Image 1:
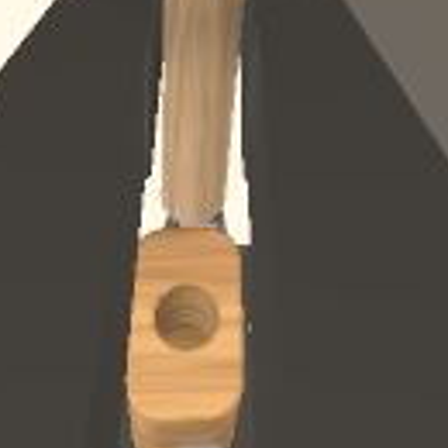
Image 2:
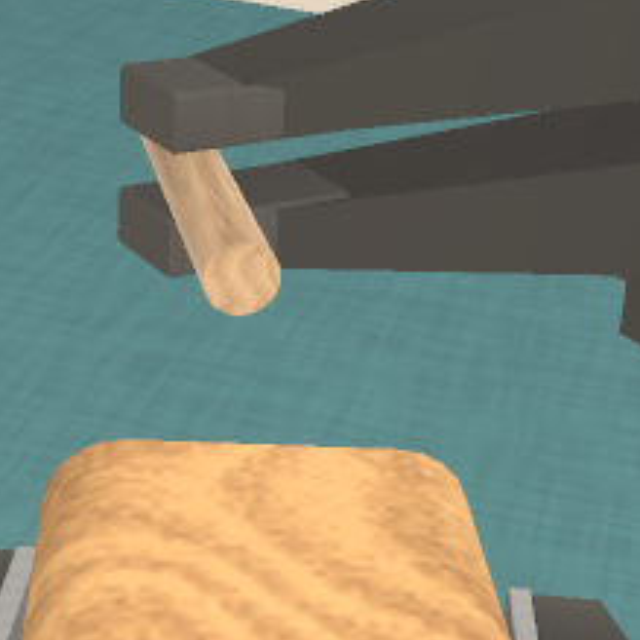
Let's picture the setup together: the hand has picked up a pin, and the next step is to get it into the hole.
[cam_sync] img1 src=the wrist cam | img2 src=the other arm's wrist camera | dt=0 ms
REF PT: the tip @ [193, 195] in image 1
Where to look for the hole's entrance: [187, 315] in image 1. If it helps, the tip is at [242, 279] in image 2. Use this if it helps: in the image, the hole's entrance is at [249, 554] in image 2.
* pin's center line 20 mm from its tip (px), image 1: [197, 119]
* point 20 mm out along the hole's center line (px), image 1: [188, 280]
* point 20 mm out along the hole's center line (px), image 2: [240, 445]
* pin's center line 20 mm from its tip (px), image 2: [215, 222]
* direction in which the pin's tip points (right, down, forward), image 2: [0.29, 0.36, -0.89]
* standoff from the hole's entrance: 63.1 mm
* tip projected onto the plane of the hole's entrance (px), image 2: [268, 555]
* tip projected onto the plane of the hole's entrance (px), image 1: [187, 324]
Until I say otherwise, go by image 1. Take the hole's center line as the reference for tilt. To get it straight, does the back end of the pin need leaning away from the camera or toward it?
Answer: Toward the camera
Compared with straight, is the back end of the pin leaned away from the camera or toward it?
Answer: Away from the camera
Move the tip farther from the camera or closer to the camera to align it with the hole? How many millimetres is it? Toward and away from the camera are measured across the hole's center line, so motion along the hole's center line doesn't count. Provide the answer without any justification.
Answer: 1.7 mm farther
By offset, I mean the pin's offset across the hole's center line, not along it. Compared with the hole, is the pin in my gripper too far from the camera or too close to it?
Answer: It's too close to the camera.
